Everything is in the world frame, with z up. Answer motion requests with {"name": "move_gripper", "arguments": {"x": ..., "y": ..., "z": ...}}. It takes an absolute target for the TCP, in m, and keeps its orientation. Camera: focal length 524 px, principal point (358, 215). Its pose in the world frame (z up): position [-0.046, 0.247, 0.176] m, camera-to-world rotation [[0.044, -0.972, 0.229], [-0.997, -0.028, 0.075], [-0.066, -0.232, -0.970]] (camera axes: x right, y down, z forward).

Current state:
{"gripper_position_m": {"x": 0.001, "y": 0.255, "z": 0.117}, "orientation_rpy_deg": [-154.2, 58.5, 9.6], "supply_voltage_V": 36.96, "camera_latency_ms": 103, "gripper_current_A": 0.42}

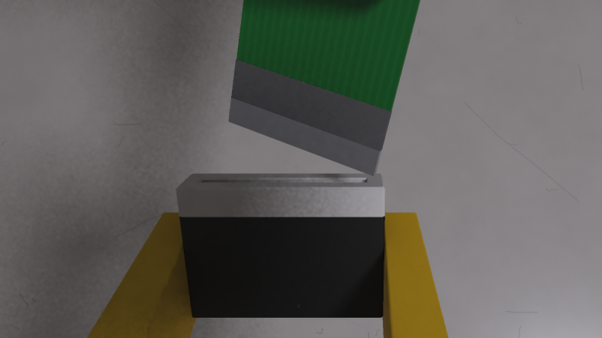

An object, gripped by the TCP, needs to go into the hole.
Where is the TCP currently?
{"x": 0.001, "y": 0.255, "z": 0.117}
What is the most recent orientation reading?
[-154.2, 58.5, 9.6]
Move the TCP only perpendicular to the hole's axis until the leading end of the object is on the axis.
{"name": "move_gripper", "arguments": {"x": 0.003, "y": 0.259, "z": 0.114}}
